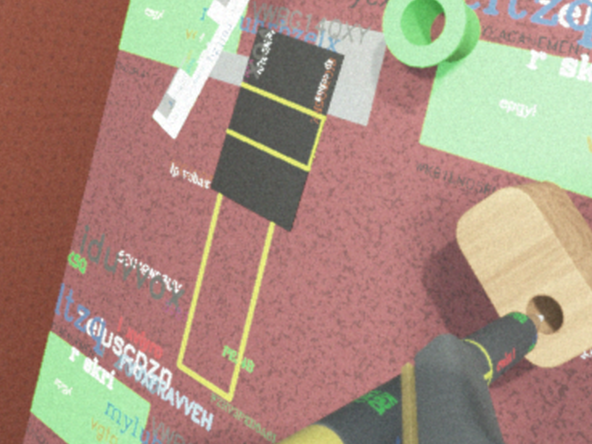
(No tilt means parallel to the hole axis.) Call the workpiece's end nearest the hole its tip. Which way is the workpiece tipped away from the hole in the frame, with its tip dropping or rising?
dropping
